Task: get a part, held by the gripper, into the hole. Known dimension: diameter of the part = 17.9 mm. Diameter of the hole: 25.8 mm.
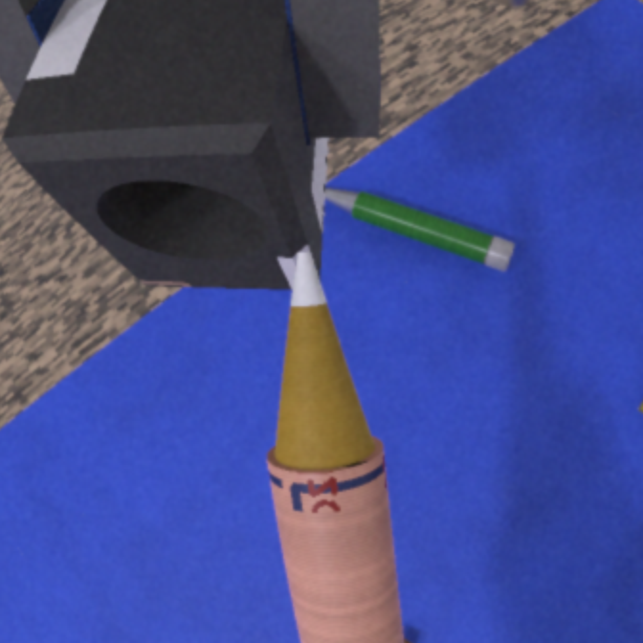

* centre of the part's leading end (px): (304, 252)
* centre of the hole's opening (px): (181, 225)
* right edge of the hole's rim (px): (267, 236)
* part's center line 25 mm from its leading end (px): (320, 418)
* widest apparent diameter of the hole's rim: 173 px
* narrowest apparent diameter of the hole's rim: 74 px
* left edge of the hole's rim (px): (98, 214)
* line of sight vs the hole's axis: 66 degrees
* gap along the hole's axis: 1.8 mm
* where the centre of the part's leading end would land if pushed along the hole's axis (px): (304, 241)

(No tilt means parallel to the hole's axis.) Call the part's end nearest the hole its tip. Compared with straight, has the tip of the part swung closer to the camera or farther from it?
closer

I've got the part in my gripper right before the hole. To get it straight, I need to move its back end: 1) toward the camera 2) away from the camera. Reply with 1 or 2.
1

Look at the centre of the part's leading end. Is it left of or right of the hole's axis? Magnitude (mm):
18.3 mm right

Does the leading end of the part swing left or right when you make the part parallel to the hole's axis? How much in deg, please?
11 degrees right

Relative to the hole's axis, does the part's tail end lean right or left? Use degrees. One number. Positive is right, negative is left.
11
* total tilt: 24 degrees
